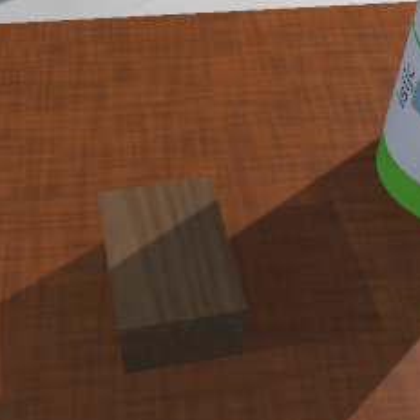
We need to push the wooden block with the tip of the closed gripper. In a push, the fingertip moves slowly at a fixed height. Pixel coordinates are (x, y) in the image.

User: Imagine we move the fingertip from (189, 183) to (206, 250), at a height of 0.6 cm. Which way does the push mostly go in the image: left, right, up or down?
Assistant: down

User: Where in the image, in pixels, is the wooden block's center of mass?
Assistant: (168, 272)

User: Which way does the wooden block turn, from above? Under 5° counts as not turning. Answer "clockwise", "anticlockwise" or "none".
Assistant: clockwise
